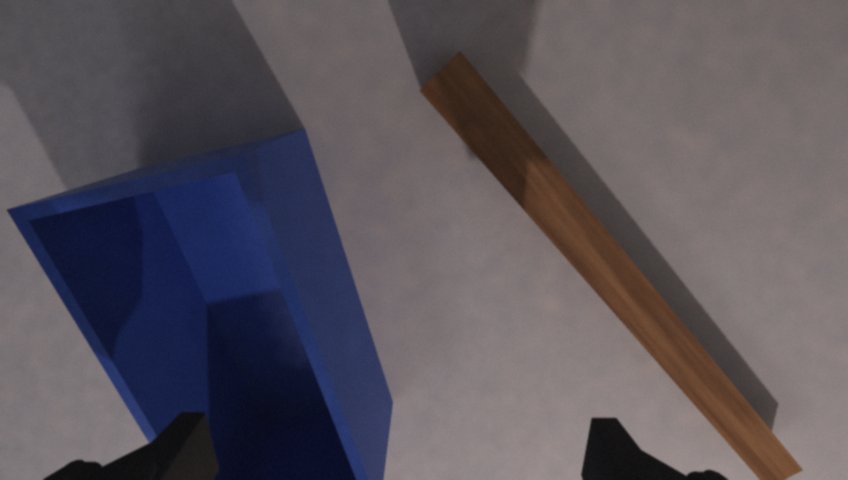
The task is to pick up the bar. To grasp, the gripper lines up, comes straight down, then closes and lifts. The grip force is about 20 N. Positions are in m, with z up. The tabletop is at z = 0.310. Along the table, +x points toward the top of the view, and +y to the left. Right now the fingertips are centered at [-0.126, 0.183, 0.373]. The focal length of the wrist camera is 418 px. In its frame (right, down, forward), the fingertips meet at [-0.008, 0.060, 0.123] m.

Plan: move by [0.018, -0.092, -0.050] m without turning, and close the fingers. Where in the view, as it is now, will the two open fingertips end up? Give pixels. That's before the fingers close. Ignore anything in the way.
[501, 305] and [790, 308]

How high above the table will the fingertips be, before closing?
0.014 m

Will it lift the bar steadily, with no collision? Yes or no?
Yes

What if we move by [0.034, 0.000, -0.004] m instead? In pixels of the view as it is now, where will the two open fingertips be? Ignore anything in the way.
[196, 338] and [598, 342]

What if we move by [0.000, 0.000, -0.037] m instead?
[260, 362] and [552, 365]

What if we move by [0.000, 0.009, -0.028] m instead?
[225, 379] and [533, 382]

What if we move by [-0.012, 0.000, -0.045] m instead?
[271, 375] and [543, 378]

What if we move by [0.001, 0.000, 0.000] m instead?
[212, 439] and [586, 445]
